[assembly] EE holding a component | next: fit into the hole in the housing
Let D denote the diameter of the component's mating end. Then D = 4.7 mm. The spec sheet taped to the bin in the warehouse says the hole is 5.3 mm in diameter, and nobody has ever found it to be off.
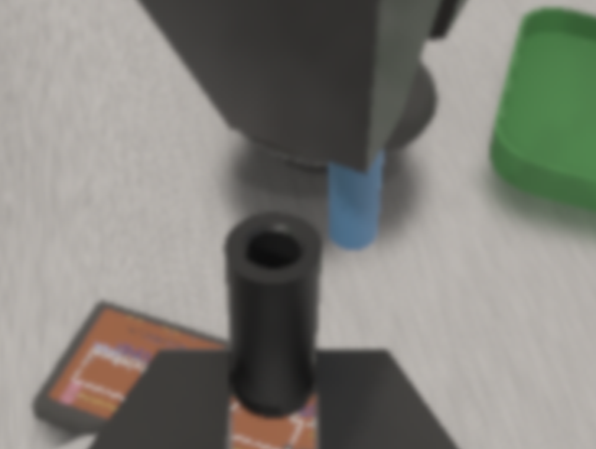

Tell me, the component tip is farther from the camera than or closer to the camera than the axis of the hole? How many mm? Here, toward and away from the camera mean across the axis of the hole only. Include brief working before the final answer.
Leading end at [352, 231], hole at [273, 246]
Gap along the axis ≈ 0.4 mm
Pushed straight in, it lands at [352, 234]
Its miss has a component of 15.3 px farther from the camera
Scale that way ≈ 7.33 px/mm
Offset = 15.3 / 7.33 = 2.1 mm
Answer: 2.1 mm farther
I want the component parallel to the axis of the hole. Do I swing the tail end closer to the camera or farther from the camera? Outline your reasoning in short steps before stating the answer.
If it were straight, the component would be seen about 45° from end-on
It's seen about 40° from end-on
Its tail end leans 45 - 40 = 5° closer to the camera, so its leading end points farther from the camera
Answer: Farther
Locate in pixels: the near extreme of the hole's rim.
[271, 266]
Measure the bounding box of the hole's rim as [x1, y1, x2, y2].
[245, 227, 300, 266]
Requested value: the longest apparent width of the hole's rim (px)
55
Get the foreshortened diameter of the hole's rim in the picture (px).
39
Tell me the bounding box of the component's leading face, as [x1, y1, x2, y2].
[328, 213, 377, 250]
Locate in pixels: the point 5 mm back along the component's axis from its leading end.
[354, 197]
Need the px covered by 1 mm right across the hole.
10.4
